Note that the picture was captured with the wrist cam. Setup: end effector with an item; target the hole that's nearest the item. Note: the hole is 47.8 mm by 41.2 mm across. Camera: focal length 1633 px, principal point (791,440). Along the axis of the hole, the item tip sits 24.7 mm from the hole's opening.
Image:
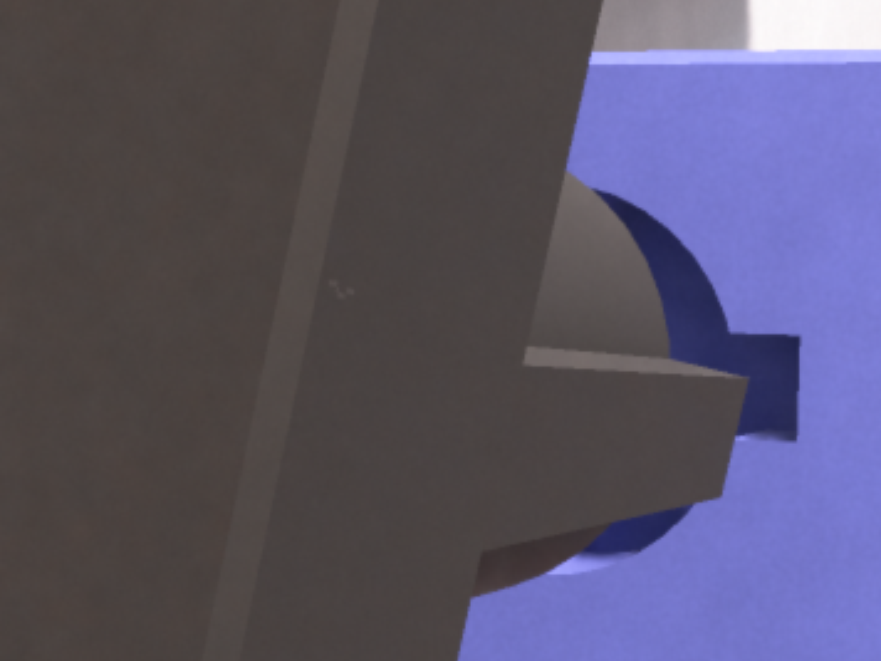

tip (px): (451,366)
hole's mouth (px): (545,379)
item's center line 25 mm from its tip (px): (313,360)
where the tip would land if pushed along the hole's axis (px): (550,362)
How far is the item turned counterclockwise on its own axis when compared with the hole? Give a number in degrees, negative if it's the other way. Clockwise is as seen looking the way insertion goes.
-11.3
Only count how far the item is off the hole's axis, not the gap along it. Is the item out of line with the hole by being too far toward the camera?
Yes
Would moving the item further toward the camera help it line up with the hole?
No
